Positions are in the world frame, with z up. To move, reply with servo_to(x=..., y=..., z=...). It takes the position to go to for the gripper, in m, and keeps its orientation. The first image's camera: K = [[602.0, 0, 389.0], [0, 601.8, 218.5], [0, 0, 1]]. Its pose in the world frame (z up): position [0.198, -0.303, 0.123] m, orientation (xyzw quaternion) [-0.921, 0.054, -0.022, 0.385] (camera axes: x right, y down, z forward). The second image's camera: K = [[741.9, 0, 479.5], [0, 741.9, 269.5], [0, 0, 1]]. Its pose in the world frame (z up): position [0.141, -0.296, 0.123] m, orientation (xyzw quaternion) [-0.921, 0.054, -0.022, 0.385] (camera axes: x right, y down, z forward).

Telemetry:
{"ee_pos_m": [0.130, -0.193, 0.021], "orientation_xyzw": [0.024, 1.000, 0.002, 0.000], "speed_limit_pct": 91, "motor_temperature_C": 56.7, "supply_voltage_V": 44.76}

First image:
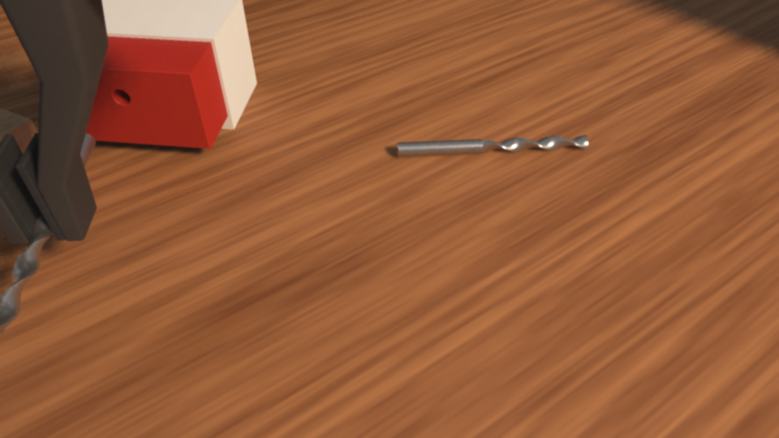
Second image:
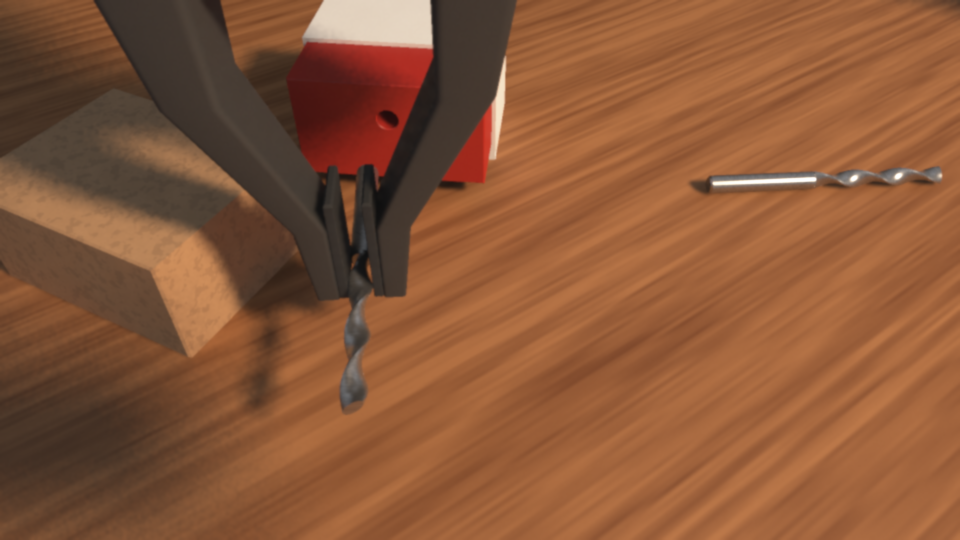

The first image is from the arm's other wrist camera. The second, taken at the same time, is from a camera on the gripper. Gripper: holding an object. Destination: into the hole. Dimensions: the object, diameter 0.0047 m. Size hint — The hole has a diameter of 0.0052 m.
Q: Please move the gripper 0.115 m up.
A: servo_to(x=0.130, y=-0.193, z=0.136)
